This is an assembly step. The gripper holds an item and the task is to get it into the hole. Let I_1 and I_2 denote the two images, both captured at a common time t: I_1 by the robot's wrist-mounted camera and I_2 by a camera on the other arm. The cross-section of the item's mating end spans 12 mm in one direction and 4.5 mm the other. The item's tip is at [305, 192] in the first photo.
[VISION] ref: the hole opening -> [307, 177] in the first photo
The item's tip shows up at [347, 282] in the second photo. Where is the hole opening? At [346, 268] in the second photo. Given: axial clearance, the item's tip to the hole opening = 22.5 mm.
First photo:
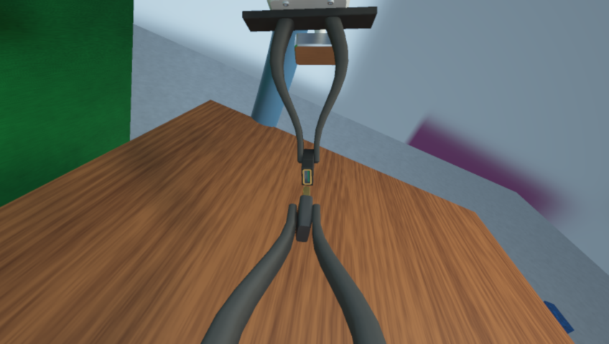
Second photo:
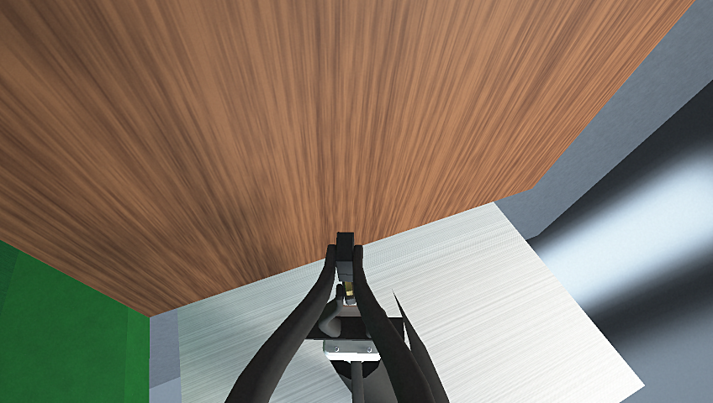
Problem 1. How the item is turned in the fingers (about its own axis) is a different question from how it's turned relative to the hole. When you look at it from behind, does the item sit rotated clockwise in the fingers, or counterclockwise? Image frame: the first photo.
clockwise

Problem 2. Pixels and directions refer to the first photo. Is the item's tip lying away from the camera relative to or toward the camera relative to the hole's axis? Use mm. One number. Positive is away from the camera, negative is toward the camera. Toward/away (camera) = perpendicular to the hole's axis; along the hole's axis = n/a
-1.4

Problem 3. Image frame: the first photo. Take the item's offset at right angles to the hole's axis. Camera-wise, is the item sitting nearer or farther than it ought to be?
nearer

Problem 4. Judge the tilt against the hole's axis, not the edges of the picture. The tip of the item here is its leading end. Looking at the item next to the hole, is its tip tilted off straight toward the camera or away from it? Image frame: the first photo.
Its tip is tilted off toward the camera.

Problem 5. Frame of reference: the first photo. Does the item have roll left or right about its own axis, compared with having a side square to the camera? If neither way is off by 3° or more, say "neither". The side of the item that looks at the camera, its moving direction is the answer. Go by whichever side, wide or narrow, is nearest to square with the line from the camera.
Right

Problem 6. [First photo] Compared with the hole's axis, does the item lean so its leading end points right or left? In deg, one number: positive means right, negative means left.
-1
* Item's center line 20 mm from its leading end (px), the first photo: [304, 212]
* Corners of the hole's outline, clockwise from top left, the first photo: [304, 170], [310, 170], [310, 183], [304, 183]
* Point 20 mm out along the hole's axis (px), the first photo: [305, 192]
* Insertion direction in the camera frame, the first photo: [0.06, -0.53, 0.85]
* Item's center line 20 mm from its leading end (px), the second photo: [349, 289]
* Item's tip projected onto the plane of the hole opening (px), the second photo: [346, 270]
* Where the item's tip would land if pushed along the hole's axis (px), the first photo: [307, 175]

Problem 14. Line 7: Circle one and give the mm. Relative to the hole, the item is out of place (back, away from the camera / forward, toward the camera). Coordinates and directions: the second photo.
Forward, toward the camera, 1.4 mm

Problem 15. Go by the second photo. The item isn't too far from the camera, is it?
No, it isn't.

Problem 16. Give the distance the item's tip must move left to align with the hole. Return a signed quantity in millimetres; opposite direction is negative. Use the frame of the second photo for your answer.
-0.2
